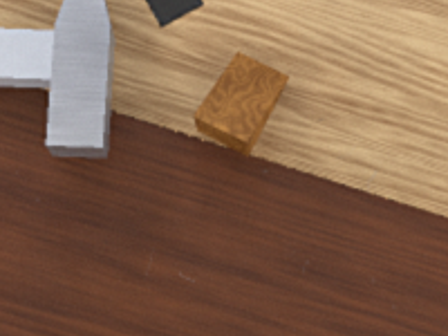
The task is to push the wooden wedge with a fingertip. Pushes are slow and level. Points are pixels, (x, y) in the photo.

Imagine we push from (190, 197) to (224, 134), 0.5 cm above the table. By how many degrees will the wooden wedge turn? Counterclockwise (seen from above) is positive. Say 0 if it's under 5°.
0
